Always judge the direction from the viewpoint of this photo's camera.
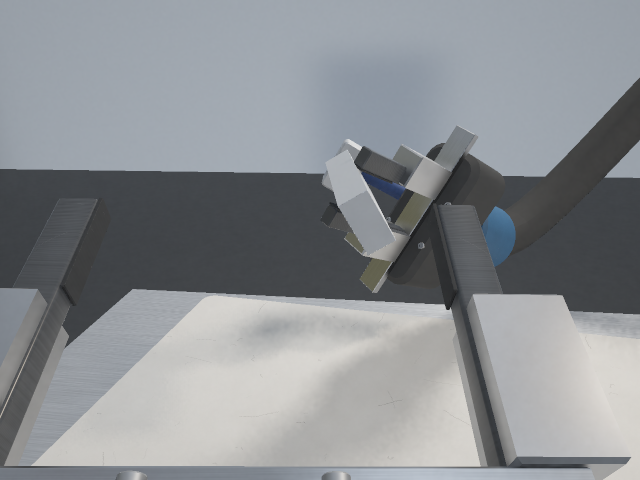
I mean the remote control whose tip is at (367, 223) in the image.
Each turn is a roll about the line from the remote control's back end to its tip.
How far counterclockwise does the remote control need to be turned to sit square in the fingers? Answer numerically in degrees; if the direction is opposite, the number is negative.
30
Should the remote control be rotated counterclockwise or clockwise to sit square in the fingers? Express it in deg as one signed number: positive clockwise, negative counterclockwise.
-30
